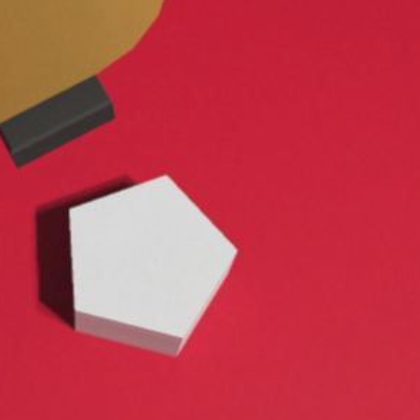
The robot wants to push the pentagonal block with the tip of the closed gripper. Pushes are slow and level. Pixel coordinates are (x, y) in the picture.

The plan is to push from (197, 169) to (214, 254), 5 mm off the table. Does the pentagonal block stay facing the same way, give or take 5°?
No
